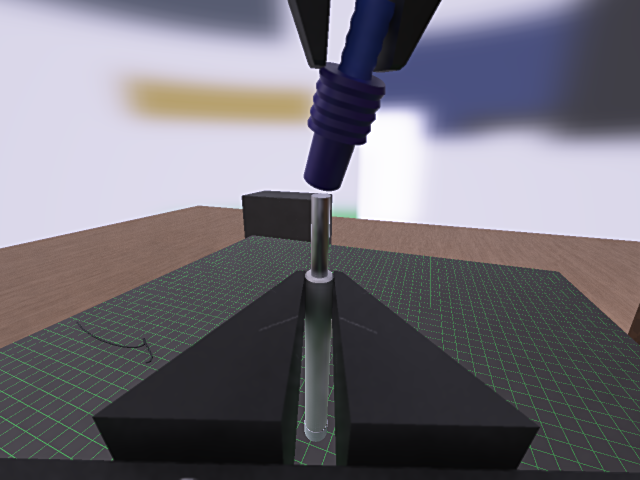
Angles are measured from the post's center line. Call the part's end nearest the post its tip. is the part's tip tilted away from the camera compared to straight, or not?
yes

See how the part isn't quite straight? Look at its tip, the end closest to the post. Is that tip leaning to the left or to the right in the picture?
Left
